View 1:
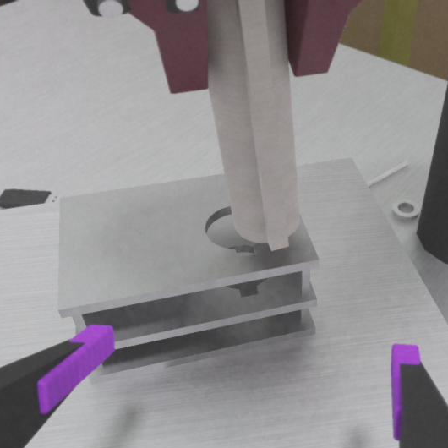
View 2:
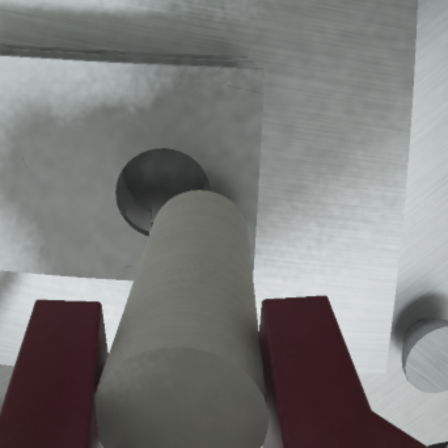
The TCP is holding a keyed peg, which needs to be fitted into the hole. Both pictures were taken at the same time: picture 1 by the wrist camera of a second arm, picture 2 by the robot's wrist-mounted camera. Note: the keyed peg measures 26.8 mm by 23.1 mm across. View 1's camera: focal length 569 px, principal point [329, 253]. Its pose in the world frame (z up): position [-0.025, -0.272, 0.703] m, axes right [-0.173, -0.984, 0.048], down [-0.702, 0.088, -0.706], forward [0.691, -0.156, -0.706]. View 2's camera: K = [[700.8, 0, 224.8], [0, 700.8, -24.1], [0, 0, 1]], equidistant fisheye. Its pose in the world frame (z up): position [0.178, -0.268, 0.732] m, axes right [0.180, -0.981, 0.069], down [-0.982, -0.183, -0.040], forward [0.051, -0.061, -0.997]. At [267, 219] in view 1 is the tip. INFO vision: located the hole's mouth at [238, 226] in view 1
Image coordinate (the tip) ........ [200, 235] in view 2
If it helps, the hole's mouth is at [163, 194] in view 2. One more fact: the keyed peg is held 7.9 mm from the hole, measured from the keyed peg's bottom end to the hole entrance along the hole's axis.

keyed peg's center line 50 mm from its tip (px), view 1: [250, 90]
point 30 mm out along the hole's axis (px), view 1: [232, 158]
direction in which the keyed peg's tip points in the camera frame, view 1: [0.02, 0.70, 0.72]
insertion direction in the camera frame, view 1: [-0.05, 0.71, 0.71]
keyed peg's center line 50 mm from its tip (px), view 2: [190, 324]
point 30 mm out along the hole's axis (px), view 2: [160, 232]
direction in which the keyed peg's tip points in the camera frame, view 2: [0.00, 0.05, 1.00]
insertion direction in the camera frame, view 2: [-0.07, 0.04, 1.00]
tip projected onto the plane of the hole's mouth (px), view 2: [198, 225]
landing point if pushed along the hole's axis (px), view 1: [267, 236]
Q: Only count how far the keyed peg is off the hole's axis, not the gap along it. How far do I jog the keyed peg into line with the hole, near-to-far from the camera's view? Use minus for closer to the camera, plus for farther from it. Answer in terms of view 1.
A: +6.3 mm
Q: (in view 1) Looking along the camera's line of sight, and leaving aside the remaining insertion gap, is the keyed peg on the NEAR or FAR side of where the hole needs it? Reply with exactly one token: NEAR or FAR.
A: NEAR
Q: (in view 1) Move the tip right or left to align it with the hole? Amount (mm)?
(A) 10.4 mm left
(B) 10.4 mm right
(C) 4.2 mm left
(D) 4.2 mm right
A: A
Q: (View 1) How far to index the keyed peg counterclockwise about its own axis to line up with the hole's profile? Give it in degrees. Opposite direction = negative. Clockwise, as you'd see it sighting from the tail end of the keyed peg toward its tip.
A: -3
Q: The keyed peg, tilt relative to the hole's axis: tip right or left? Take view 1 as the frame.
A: right
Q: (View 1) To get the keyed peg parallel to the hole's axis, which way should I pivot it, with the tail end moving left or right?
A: right
